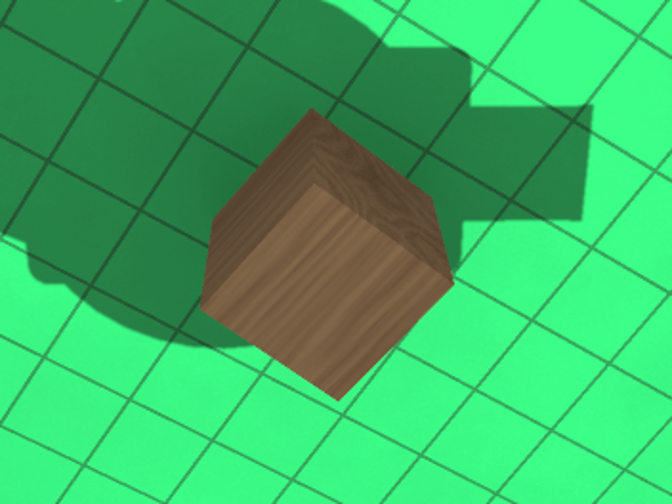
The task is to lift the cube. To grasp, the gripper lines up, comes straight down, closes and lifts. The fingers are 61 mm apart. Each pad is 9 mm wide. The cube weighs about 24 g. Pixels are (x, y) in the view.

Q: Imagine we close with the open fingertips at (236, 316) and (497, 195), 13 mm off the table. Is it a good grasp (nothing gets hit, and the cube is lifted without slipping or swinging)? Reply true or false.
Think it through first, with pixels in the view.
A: Way in: clear.
The fingers overlap it by 21 mm from their tips.
Width at the pads: 39 mm
Once gripped, the pads press on it about 10° from head-on.
Weight: about 24 g
Center of mass: (324, 249), 10 mm horizontally from the middle of where it's gripped
The pads can hold that.
Answer: true
